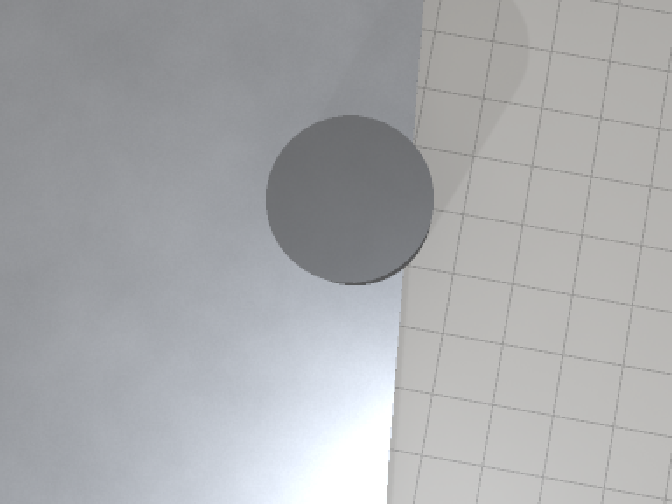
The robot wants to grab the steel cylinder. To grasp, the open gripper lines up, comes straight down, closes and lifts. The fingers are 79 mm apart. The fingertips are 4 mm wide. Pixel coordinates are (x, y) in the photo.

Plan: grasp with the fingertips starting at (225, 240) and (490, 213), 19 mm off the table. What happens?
It's held firmly, and lifts cleanly.
